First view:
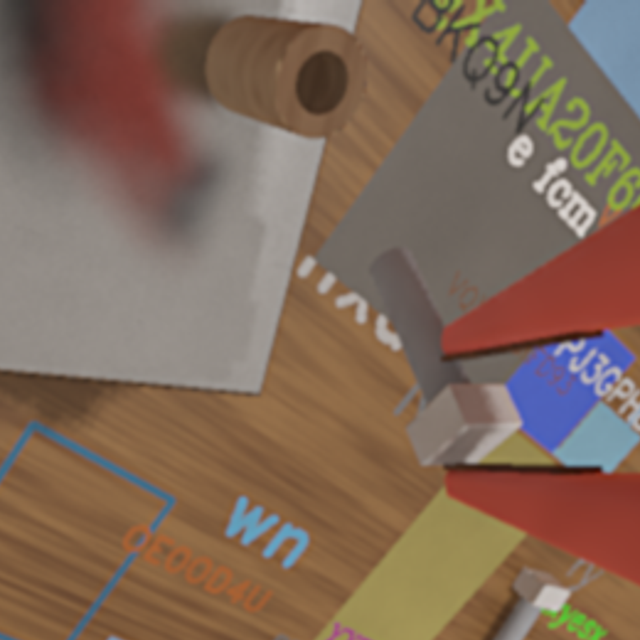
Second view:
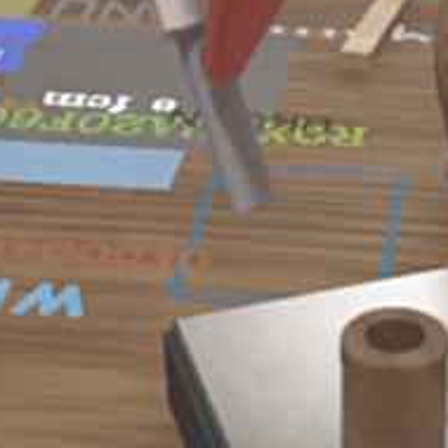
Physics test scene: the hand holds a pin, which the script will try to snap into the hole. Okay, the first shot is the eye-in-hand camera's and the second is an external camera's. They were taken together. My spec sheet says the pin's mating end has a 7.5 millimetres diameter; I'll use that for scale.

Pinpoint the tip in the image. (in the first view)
(390, 262)

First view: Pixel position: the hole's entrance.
(322, 83)

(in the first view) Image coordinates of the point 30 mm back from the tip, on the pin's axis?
(454, 407)

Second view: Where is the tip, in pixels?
(253, 207)

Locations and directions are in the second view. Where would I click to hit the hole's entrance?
(395, 335)

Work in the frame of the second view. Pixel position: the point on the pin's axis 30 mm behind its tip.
(196, 26)

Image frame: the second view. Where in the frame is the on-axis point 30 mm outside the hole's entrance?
(397, 163)

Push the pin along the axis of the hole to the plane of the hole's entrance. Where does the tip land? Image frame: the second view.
(256, 272)

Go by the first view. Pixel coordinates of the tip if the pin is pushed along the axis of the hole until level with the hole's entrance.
(358, 245)

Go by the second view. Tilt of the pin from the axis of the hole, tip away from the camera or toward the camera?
Toward

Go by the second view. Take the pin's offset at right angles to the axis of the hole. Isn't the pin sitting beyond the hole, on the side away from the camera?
Yes

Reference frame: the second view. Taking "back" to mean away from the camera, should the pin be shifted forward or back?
forward

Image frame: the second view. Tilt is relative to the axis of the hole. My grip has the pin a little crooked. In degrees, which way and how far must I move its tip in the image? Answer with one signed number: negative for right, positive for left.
17°

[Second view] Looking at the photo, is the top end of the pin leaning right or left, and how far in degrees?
Left, 17°

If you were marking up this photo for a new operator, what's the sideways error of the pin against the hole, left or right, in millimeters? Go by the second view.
Left, 22 mm

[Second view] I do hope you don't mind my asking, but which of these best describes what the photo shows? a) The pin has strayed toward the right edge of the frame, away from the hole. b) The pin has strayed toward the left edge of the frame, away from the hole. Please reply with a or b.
b

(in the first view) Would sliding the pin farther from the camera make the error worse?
Yes

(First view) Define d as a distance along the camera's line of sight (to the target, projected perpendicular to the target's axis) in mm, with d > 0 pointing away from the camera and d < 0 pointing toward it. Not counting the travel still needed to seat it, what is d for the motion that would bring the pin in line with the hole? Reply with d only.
-19

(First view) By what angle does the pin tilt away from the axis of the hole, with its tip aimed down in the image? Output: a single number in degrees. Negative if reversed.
-31
